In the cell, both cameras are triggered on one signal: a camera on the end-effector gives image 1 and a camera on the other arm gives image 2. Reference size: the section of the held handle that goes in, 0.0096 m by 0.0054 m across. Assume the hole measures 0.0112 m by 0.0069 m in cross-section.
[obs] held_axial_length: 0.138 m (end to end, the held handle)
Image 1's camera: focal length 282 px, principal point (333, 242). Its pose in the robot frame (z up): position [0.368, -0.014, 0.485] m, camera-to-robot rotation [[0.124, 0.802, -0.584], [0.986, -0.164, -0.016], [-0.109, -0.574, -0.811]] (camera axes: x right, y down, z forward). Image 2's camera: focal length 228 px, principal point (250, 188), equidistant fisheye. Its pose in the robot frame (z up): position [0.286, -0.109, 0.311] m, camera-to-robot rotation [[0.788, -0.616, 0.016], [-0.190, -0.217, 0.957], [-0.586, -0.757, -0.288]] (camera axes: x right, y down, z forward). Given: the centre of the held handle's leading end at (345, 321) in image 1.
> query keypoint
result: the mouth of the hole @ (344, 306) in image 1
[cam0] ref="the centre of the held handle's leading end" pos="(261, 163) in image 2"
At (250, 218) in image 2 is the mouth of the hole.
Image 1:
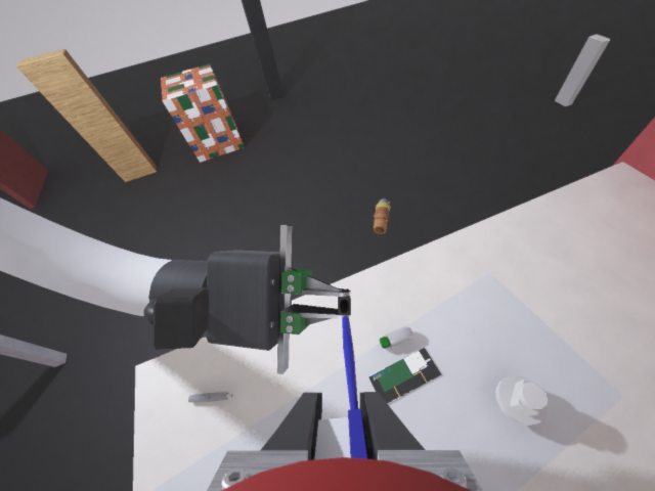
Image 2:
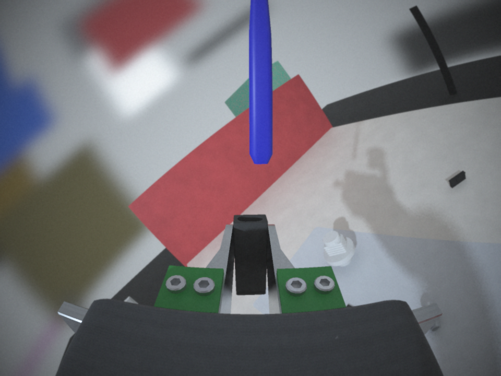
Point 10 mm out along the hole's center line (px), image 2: (250, 196)

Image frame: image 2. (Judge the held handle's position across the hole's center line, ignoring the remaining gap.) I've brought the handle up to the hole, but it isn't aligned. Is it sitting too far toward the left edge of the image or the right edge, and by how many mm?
The right edge, 4.6 mm

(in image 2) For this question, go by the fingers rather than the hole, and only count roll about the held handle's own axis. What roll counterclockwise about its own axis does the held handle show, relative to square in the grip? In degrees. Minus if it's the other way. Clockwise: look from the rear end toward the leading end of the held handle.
5

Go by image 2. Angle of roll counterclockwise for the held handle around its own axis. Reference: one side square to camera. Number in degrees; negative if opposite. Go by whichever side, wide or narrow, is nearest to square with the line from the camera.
10
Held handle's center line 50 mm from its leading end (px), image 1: (348, 348)
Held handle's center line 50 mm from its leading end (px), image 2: (260, 46)
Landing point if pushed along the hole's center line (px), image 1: (344, 312)
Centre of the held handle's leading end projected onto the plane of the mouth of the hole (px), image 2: (260, 218)
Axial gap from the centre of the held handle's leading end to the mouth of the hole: 23.8 mm
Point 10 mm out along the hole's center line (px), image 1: (344, 309)

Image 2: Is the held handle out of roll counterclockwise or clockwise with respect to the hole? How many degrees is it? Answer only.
Counterclockwise, 5°
